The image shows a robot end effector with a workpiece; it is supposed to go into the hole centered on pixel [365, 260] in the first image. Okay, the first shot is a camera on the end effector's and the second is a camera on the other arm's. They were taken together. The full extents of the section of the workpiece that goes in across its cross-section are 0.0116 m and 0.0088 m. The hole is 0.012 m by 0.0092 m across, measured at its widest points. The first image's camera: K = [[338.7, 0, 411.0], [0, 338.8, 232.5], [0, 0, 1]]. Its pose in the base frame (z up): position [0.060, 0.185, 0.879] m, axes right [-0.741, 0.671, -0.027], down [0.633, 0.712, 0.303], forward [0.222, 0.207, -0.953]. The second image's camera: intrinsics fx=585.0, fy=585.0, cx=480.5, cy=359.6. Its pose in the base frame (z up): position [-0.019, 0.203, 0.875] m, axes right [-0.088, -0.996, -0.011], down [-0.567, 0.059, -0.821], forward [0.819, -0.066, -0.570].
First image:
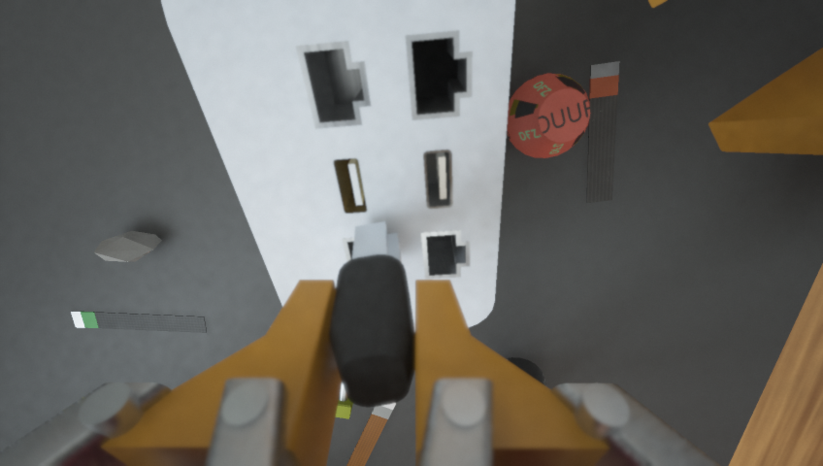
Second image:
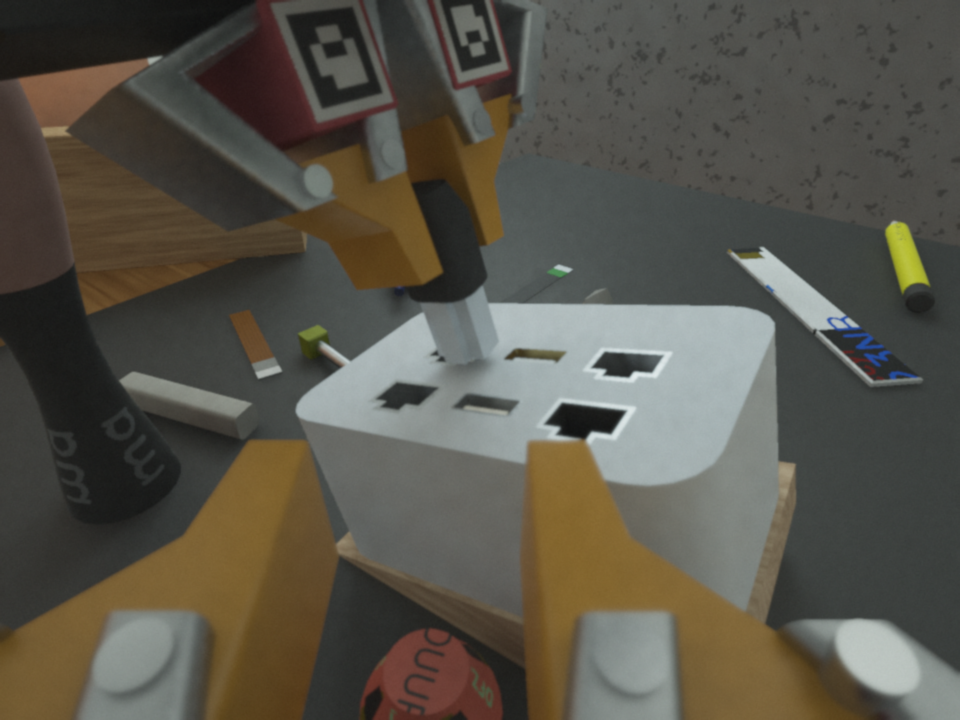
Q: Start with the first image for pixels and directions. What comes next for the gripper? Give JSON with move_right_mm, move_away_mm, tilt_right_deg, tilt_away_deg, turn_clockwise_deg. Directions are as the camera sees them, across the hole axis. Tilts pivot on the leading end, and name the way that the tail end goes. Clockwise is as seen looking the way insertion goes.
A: {"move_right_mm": -1.5, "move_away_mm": 6.8, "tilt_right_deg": -5, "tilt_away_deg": 4, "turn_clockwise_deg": 2}

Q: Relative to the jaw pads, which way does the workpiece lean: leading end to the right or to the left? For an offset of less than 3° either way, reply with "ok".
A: left
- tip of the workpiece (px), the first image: (375, 245)
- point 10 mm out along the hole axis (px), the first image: (360, 288)
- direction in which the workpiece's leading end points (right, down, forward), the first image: [-0.09, -0.51, 0.86]
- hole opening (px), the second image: (458, 350)
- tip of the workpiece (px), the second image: (469, 349)
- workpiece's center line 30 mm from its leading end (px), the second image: (425, 217)
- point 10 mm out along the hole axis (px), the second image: (447, 309)
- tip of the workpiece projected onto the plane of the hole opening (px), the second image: (472, 359)
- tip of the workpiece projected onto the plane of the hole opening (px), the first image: (375, 239)

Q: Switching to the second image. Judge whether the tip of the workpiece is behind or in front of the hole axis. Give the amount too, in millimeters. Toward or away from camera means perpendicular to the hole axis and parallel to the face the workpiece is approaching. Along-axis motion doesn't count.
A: in front, 7 mm
